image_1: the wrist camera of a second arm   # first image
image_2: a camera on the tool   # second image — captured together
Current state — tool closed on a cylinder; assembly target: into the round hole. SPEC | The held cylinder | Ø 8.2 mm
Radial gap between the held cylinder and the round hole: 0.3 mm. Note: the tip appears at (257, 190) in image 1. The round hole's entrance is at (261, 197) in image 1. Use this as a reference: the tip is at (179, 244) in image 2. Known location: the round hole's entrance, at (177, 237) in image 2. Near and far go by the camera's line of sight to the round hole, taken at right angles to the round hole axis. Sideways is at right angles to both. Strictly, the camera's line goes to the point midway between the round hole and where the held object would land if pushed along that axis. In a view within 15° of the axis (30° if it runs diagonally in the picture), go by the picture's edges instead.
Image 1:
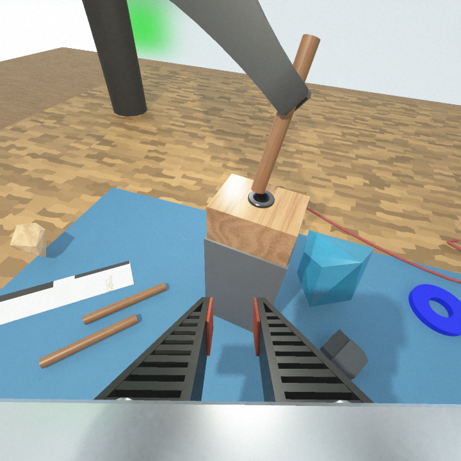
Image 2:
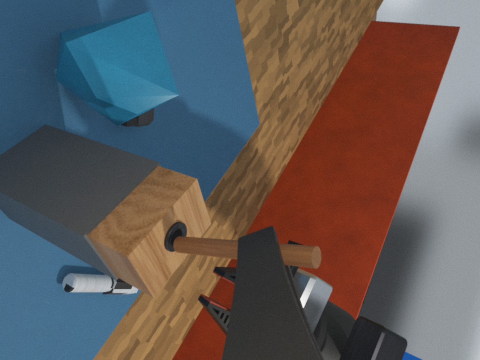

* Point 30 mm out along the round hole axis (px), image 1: (270, 150)
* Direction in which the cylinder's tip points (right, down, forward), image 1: [-0.27, 0.84, 0.46]
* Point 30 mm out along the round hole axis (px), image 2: (227, 259)
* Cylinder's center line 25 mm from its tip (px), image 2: (217, 247)
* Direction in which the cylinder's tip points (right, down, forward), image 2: [-0.79, 0.05, 0.61]
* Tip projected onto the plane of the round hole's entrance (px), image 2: (174, 241)
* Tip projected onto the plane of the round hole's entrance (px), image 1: (256, 195)
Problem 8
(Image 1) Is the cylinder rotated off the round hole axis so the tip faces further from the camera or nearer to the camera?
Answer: Nearer
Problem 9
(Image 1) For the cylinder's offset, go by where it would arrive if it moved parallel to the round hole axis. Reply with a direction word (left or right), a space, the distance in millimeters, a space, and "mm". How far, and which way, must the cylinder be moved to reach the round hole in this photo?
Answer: right 3 mm
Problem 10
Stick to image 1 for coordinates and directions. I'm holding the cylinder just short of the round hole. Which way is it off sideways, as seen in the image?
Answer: Left.
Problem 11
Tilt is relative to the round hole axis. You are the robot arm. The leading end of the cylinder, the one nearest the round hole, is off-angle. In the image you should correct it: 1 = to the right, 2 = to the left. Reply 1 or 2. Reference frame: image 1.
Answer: 1
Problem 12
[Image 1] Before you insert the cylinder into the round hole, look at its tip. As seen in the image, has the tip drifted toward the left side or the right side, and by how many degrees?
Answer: The left side, 9 degrees
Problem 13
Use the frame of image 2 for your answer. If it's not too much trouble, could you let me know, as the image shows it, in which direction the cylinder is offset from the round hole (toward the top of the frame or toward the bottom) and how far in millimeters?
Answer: Toward the bottom of the frame, 3 mm
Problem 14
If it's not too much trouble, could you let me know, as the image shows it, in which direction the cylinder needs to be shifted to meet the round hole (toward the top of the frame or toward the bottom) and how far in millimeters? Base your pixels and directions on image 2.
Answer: Toward the top of the frame, 3 mm
